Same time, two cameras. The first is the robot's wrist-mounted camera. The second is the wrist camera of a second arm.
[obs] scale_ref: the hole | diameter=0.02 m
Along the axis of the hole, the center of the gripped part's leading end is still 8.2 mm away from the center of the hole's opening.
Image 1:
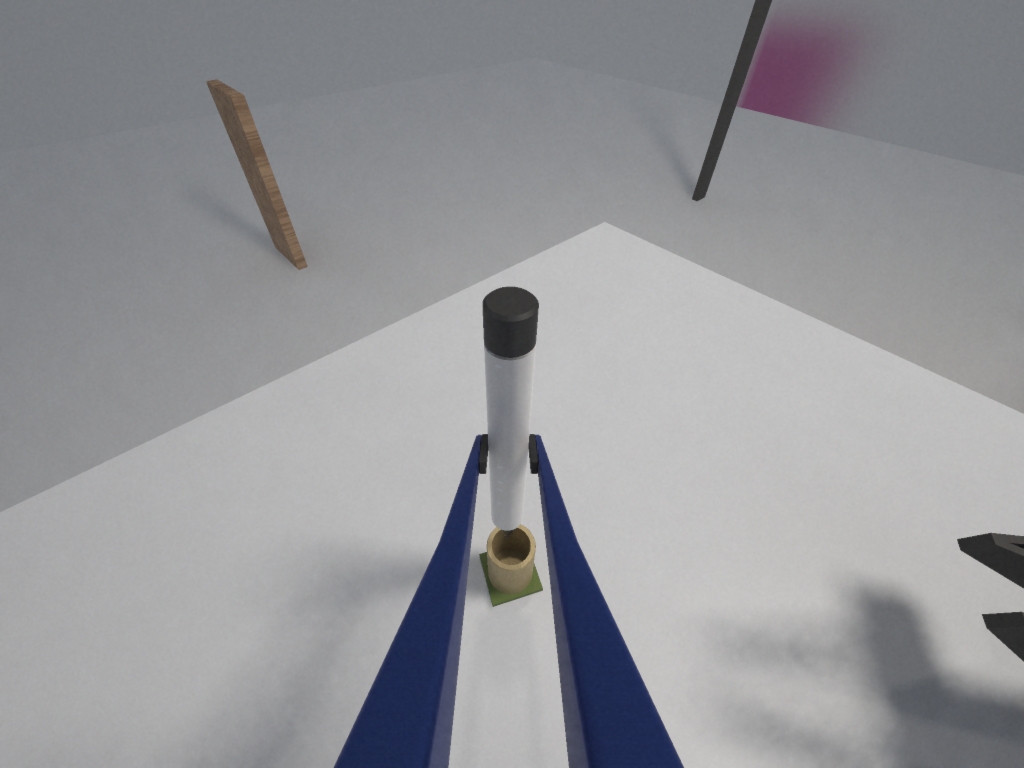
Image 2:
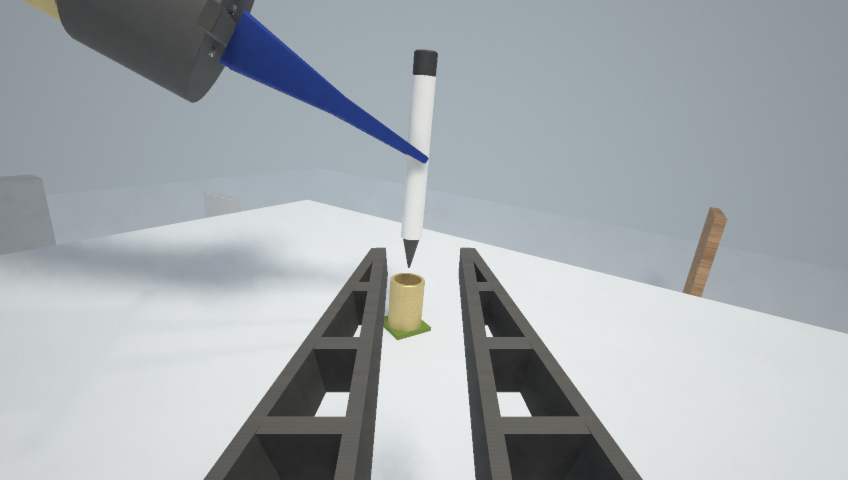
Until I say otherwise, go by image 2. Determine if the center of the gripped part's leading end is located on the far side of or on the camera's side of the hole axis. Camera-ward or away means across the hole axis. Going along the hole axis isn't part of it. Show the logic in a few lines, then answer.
Image 2: leading end at (408, 267), hole at (407, 279)
Image 1: leading end at (506, 537), hole at (511, 545)
Let g be the gap along the axis, d the offset away from image 2's camera, and s the offset to the right in image 2
s ≈ 0.0 mm
In image 2 it looks 8.4 mm out along the axis: 0.92 g + 0.4 d = 8.4
In image 1 it looks -2.3 mm across the axis (right is positive): -0.97 d + 0.25 s = -2.3
Solving: g = 8.1 mm, d = 2.4 mm
Answer: far side

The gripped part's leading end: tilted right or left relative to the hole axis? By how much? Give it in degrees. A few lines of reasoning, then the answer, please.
Leading end at (408, 267)
50 mm back along its center line: (414, 200)
If it were straight, that would be at (414, 200)
The difference has a component of 0.0 px left
At about 1.46 px/mm, that's 0.0 / 1.46 = 0.0 mm
Its tail end leans asin(0.0 / 50) = 0° that way
Answer: 0°

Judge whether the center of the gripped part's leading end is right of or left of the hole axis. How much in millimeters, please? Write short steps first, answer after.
Leading end at (408, 267), hole at (407, 279)
Gap along the axis ≈ 8.2 mm
Pushed straight in, it lands at (408, 278)
Its miss has a component of 0.1 px right
Scale that way ≈ 1.37 px/mm
Offset = 0.1 / 1.37 = 0.1 mm
Answer: right, 0.1 mm

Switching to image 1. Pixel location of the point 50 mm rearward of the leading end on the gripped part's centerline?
(507, 485)

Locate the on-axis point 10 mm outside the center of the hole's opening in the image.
(511, 536)

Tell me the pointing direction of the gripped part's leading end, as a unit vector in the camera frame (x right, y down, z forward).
[-0.02, 0.69, 0.73]

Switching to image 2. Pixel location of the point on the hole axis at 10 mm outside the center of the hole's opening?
(408, 266)

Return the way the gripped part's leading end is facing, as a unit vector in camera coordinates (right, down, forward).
[-0.09, 0.95, 0.31]

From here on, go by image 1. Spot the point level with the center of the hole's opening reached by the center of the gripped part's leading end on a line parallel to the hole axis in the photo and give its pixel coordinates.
(506, 543)

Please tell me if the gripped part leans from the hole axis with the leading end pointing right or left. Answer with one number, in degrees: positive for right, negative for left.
0
